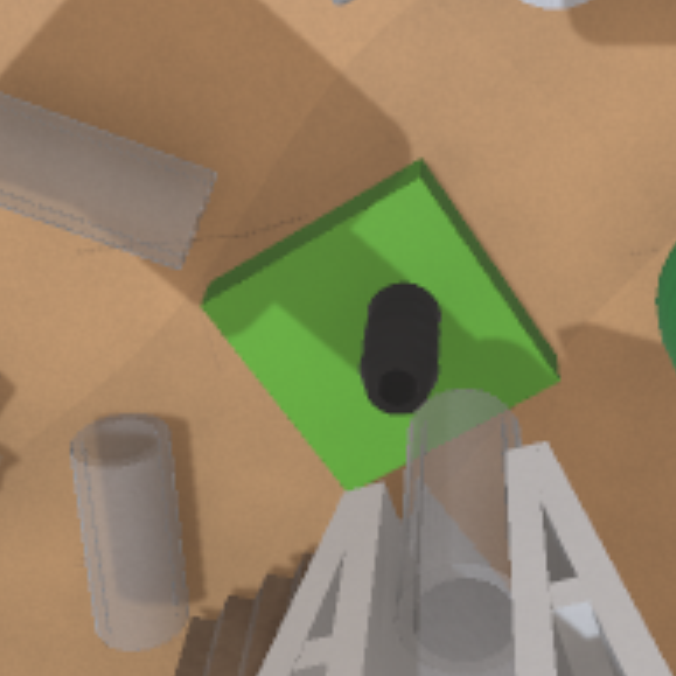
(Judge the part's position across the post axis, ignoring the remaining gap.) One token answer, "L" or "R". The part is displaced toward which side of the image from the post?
R

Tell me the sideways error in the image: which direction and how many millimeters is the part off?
Right, 8 mm

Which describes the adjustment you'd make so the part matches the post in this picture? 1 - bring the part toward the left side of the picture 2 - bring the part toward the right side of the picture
1

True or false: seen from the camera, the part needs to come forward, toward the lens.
True
